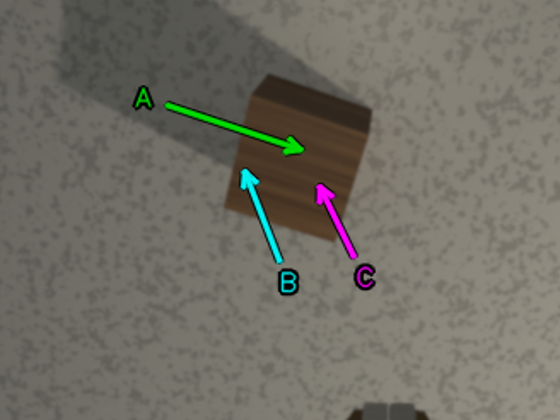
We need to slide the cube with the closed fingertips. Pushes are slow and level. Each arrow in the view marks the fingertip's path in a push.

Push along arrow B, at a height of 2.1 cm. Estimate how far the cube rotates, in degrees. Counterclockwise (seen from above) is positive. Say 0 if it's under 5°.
-21
